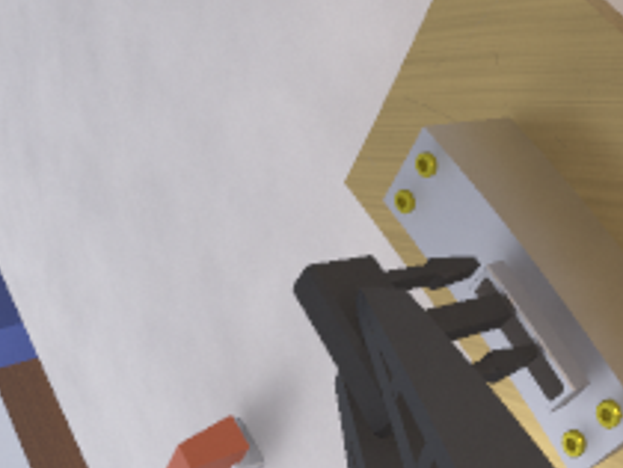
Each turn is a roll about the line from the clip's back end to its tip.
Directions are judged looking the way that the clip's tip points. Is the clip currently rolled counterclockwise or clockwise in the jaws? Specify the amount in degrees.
clockwise, 20°

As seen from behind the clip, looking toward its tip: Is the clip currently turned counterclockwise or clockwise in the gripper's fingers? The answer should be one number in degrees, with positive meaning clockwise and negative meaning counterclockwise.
20

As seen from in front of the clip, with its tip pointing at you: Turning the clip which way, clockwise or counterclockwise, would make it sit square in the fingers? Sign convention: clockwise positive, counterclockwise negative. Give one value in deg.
20
